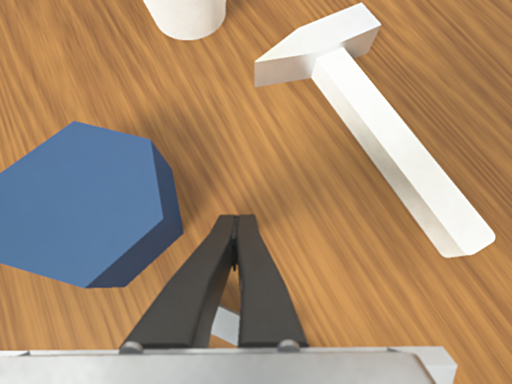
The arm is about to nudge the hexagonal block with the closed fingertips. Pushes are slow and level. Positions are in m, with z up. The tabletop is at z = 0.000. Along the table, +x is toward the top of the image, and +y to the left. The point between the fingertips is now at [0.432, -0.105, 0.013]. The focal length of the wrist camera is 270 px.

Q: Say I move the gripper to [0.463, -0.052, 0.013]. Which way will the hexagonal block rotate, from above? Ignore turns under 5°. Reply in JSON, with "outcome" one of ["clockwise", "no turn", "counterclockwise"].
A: {"outcome": "counterclockwise"}

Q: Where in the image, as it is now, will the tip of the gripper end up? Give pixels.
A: [151, 178]

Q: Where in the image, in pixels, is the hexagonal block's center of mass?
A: [100, 206]

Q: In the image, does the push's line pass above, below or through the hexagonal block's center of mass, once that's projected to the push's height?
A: Above it
